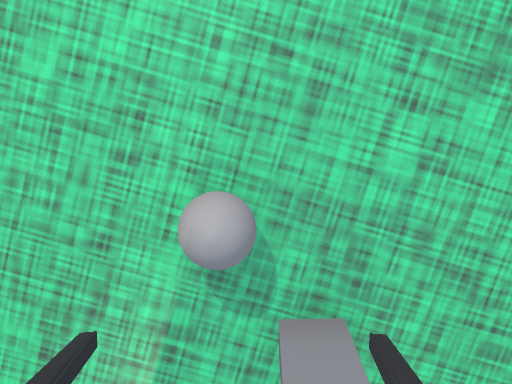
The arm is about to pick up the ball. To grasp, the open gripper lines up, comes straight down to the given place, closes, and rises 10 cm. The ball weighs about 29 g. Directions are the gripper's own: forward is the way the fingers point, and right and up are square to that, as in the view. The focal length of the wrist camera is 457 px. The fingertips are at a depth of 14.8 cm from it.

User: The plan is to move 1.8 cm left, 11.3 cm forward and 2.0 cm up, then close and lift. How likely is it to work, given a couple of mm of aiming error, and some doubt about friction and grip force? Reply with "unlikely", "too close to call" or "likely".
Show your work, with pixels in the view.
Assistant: Open fingertips: [134, 207] and [291, 207]
Their height above the table: 3.0 cm
Way in: clear.
The fingers overlap it by 1.2 cm from their tips.
They meet a corner or a slope.
That's too steep for friction to hold.
Answer: unlikely
